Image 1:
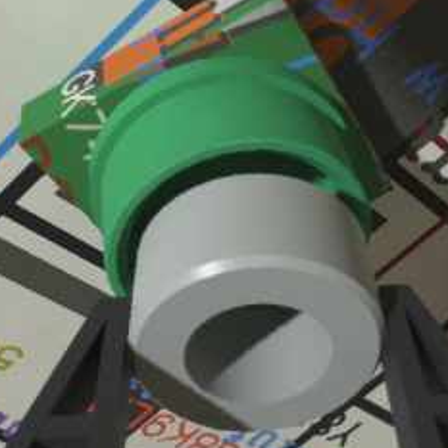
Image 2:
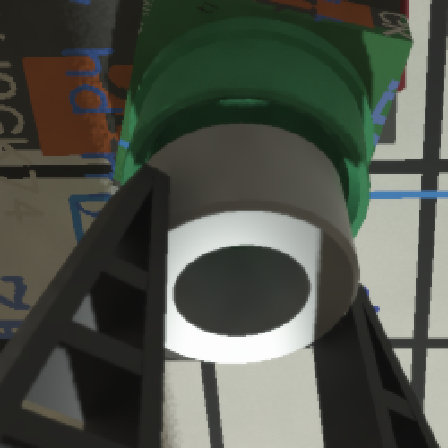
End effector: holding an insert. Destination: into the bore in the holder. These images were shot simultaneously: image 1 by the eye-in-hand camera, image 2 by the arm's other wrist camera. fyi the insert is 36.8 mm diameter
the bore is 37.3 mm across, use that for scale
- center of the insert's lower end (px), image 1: (253, 263)
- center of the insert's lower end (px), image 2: (237, 206)

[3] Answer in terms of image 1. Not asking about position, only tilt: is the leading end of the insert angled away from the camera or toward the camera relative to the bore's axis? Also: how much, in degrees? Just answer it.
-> 1° away

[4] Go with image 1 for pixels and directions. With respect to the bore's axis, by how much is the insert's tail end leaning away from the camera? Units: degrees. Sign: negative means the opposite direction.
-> -1
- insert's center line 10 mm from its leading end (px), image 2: (239, 251)

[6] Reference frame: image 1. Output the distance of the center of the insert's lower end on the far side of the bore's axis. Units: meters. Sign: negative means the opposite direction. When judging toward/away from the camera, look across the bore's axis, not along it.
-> -0.0003
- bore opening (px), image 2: (245, 193)

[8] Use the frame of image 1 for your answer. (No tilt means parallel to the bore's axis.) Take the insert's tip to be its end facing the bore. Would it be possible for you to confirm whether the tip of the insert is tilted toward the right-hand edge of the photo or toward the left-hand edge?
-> It is tilted toward the right-hand edge.

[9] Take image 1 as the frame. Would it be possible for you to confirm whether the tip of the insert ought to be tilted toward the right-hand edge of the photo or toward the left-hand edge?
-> It ought to be tilted toward the left-hand edge.
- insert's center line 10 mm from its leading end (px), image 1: (256, 312)
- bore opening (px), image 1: (242, 250)
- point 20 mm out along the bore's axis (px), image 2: (236, 277)
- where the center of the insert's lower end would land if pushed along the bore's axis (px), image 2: (239, 192)
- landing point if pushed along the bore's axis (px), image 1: (248, 247)
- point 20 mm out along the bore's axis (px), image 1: (267, 346)

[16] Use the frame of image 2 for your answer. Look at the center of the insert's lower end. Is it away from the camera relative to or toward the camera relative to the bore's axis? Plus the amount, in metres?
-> 0.0002 m toward

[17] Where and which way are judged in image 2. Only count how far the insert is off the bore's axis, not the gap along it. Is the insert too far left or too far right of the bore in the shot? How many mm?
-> Left, 1.1 mm

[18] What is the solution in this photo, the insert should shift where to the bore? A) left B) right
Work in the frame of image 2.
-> B
